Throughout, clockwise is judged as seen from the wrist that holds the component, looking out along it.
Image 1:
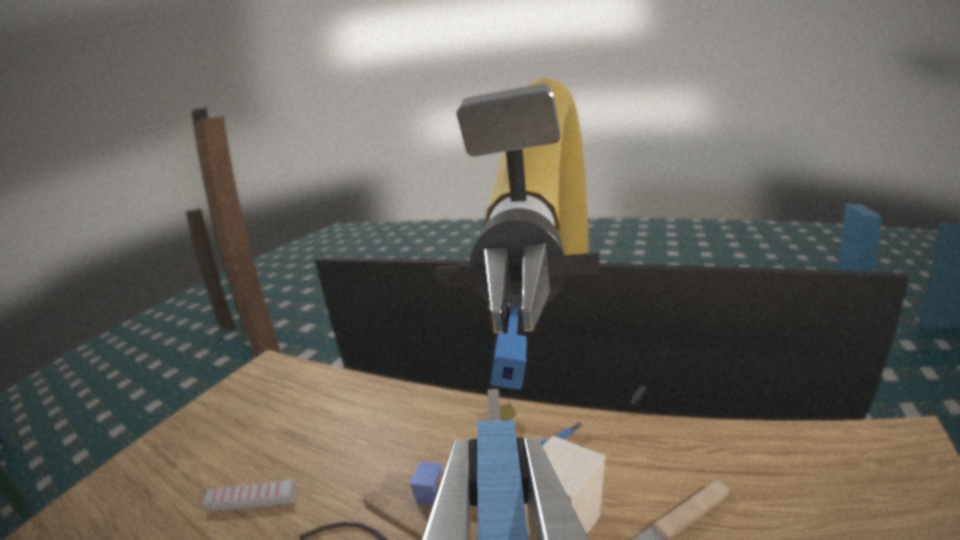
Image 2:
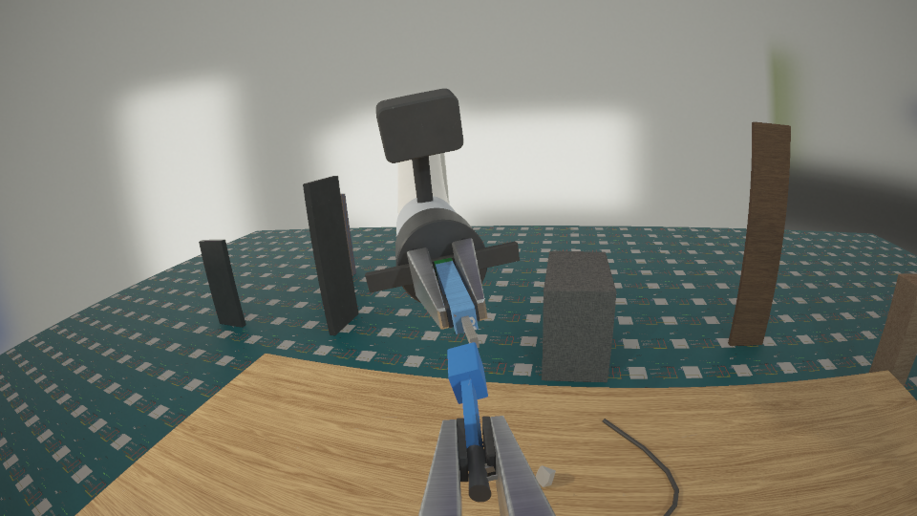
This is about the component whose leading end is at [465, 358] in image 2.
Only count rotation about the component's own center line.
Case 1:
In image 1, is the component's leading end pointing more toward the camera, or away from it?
Toward

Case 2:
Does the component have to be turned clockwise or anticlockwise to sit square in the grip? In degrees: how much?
13.1 degrees clockwise
